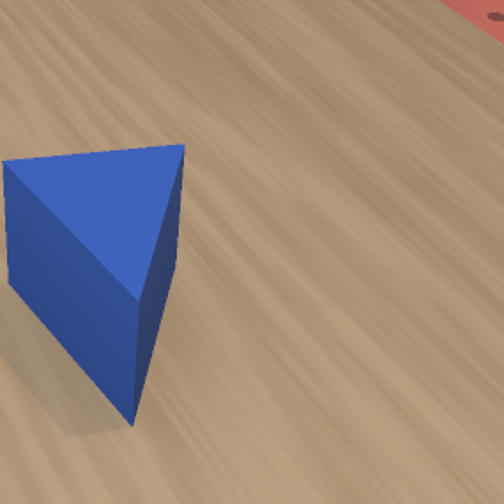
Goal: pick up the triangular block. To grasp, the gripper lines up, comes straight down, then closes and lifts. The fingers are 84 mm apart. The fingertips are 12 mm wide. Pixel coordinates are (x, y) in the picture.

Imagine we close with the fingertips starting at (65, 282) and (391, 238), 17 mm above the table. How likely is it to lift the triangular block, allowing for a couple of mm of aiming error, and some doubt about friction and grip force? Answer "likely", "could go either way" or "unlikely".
unlikely
